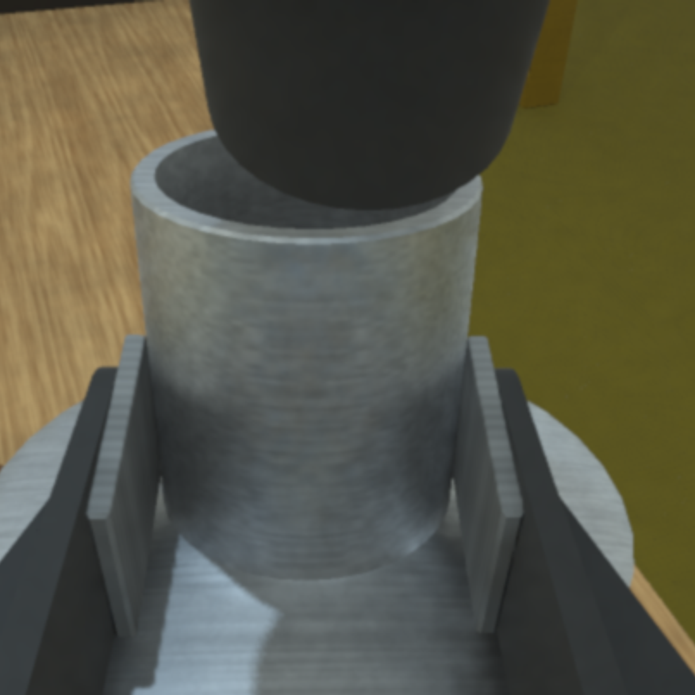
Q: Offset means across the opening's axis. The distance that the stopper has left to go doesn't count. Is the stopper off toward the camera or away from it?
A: toward
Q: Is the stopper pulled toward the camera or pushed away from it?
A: pulled
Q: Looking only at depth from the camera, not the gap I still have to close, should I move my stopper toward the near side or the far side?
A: Toward the far side.
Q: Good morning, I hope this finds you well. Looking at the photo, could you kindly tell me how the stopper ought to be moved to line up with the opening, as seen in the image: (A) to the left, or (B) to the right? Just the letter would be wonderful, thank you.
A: A
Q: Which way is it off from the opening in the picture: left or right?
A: Right
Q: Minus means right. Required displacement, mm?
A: 5.4 mm
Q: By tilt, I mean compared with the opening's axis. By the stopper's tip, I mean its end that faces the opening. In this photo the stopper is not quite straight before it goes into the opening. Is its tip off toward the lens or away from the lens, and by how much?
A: Away from the lens, 27°
